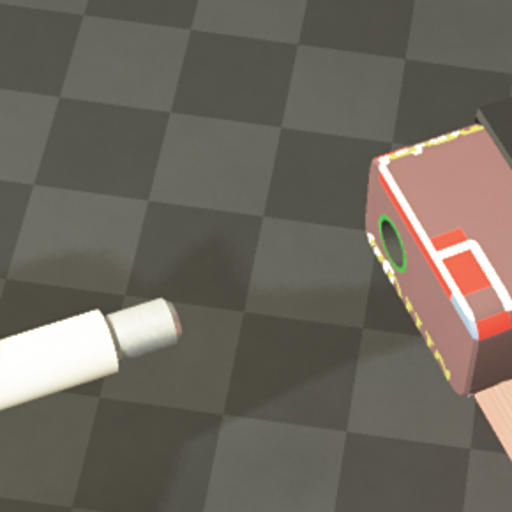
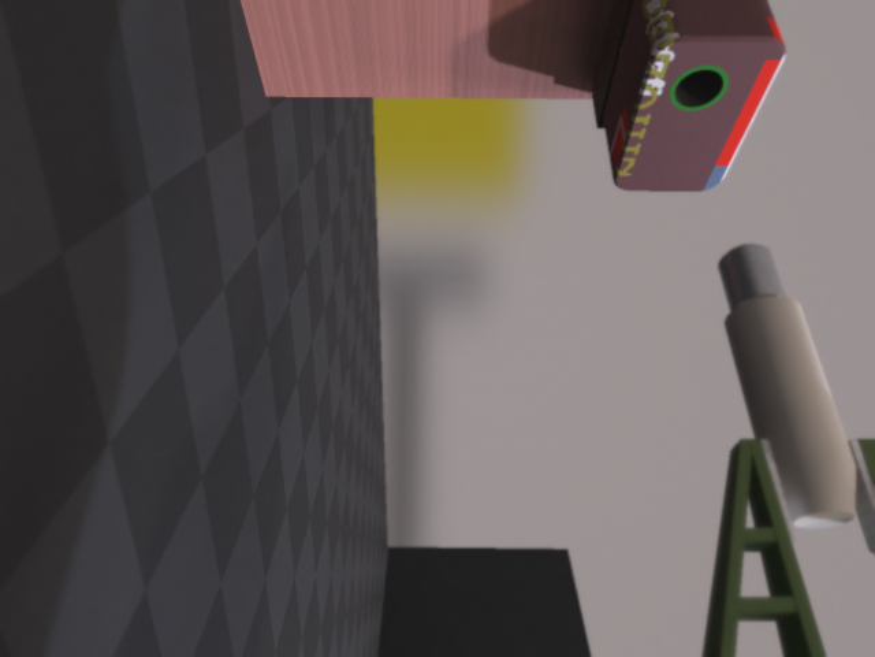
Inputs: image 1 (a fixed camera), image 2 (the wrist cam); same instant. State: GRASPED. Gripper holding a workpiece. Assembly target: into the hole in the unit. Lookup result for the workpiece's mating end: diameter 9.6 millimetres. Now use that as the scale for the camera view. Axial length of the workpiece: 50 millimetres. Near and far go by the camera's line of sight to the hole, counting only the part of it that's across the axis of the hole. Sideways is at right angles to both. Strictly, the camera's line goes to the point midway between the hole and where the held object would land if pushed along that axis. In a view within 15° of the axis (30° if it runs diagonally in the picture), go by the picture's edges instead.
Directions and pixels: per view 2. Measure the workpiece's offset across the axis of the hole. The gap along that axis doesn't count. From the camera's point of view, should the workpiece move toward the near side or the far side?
Toward the far side.

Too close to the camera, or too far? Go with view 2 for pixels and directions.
Too close.
